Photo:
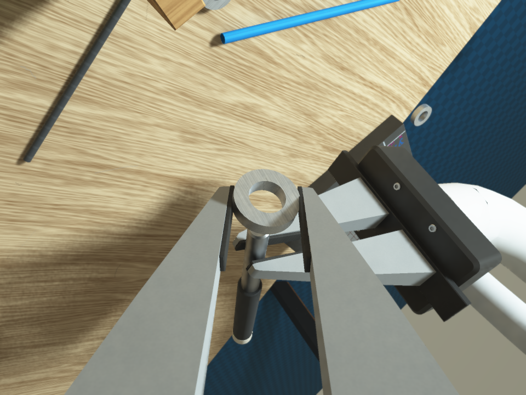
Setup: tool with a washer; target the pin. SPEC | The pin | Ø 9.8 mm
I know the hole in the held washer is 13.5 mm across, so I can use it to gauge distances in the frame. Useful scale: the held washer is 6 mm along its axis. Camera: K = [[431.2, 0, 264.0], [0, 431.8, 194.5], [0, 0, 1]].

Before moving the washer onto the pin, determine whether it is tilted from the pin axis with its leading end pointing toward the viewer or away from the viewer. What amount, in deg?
away, 1.1°
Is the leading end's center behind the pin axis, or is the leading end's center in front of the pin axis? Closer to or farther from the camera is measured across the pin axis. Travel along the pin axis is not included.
in front
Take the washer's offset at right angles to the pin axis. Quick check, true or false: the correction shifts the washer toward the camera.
False
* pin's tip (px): (259, 228)
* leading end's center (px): (264, 205)
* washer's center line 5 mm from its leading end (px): (266, 198)
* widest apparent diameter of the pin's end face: 19 px
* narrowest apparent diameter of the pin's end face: 16 px
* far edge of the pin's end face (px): (260, 220)
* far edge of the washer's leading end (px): (268, 179)
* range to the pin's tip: 18.1 cm
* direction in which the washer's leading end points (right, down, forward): [-0.20, 0.54, 0.82]
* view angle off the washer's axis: 34.0°
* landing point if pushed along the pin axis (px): (258, 238)
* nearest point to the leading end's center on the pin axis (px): (264, 194)
